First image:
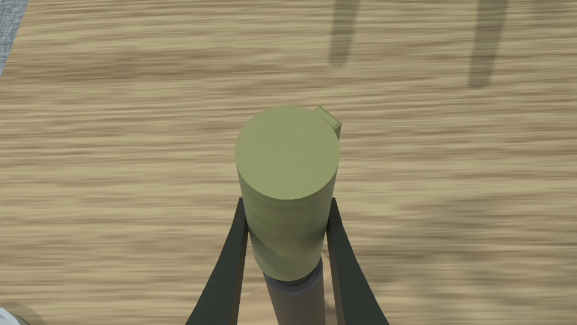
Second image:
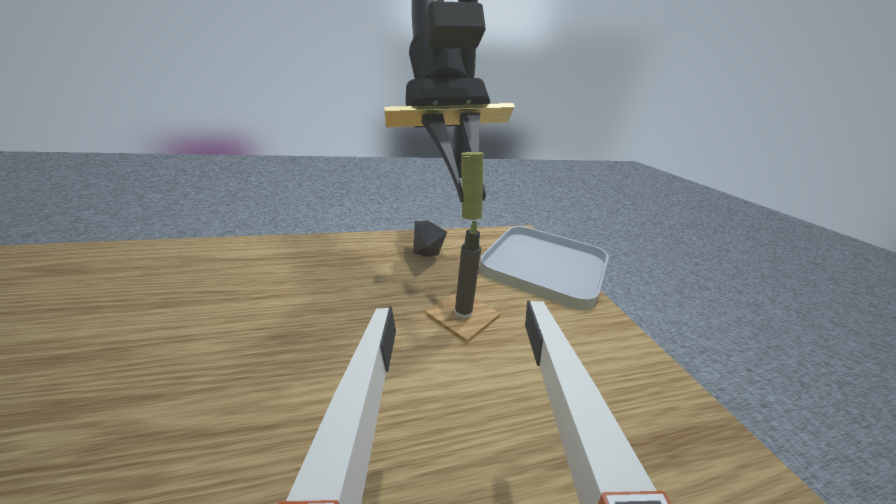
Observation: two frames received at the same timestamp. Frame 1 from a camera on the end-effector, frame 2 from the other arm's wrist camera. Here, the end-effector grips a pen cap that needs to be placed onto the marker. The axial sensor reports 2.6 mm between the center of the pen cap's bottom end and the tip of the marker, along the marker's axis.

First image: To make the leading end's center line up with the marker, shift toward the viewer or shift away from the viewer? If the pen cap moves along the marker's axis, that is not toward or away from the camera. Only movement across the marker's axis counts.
Away
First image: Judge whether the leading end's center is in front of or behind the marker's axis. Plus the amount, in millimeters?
In front, 6 mm
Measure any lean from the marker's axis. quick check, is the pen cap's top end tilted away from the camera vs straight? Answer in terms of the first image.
no
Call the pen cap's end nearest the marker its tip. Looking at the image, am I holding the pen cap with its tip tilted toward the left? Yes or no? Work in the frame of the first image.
Yes
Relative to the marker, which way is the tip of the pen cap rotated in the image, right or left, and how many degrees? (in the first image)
Left, 3 degrees
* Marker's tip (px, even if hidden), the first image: (286, 229)
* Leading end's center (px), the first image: (287, 246)
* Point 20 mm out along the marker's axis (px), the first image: (280, 195)
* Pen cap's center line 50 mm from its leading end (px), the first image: (287, 168)
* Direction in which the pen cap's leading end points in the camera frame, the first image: [0.00, 0.43, 0.90]
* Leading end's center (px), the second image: (472, 216)
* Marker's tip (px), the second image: (474, 222)
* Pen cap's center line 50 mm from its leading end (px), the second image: (472, 162)
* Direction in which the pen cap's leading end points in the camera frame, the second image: [0.03, 0.91, 0.41]
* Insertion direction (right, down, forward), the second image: [-0.07, 0.87, 0.49]
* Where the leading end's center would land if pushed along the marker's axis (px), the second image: (471, 219)
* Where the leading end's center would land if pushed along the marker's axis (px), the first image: (287, 250)
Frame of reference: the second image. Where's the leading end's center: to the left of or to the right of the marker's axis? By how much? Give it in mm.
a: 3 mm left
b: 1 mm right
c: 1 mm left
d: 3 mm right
a
